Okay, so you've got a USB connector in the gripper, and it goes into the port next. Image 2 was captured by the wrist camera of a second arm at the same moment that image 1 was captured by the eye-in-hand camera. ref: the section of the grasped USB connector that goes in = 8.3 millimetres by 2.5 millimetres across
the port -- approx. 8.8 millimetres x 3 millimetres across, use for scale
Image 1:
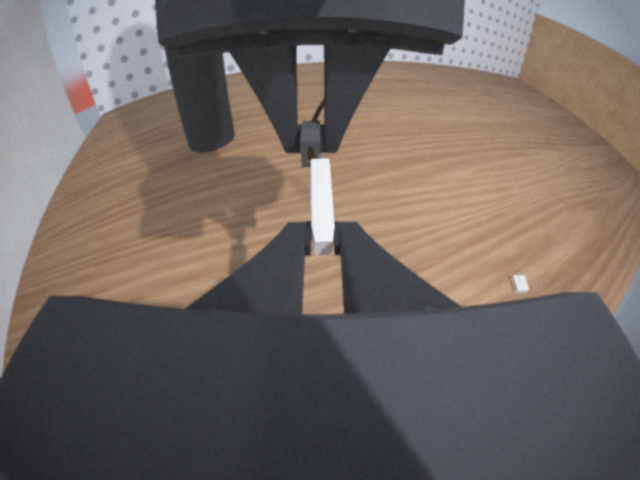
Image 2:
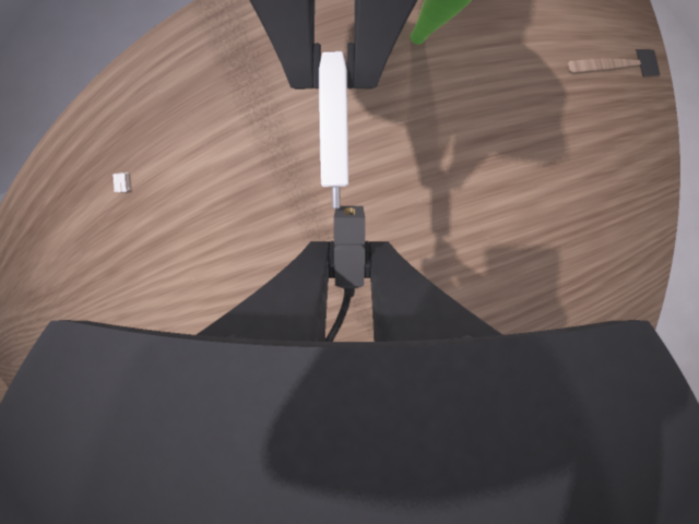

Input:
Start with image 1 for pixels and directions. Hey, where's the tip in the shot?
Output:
(319, 159)

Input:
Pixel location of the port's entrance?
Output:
(310, 154)

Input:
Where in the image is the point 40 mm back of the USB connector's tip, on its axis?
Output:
(322, 228)

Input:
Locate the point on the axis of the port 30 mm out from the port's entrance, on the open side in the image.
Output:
(309, 197)

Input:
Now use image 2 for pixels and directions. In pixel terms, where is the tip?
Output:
(336, 207)

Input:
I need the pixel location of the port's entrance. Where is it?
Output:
(349, 211)

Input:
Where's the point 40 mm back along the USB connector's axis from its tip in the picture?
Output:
(333, 82)

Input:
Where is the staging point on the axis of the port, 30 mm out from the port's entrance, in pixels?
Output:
(349, 113)

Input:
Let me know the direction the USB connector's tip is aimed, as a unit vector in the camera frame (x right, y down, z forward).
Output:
[0.02, 0.95, 0.31]

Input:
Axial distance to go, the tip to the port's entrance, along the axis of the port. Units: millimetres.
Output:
1 mm

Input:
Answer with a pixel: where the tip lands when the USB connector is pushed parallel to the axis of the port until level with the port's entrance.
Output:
(336, 209)

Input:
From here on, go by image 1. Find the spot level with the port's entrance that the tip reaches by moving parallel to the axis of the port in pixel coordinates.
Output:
(319, 158)

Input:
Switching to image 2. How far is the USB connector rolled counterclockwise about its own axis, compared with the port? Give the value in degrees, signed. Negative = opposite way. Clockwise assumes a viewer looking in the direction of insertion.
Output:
1

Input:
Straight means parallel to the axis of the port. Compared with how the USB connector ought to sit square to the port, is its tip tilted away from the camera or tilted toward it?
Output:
Toward it

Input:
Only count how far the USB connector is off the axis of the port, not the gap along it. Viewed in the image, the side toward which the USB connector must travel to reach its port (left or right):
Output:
Right

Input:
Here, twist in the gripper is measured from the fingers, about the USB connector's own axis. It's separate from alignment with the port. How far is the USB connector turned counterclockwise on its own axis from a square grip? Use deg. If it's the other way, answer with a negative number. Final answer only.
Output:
0

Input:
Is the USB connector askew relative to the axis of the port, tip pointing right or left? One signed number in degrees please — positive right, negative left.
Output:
1

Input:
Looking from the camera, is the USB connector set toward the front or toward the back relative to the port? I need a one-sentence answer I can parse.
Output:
It is set toward the back.
